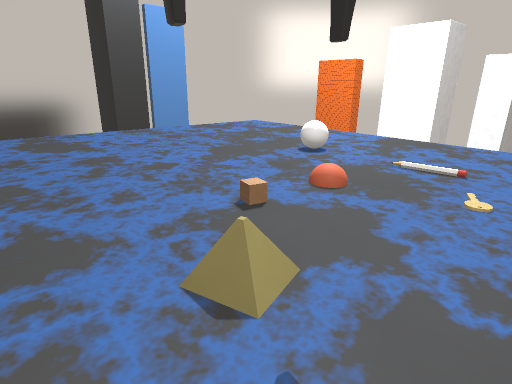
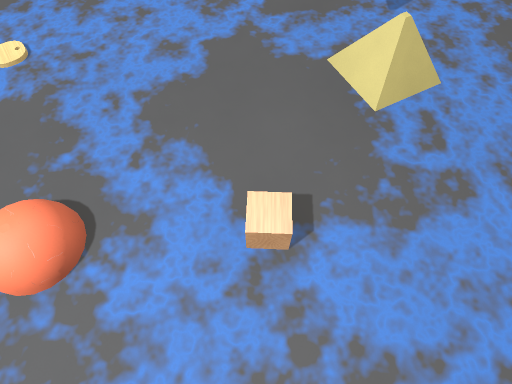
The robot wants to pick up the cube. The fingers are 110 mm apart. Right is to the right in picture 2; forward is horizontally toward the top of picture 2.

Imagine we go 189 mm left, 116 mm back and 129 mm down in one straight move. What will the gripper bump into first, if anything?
Nothing
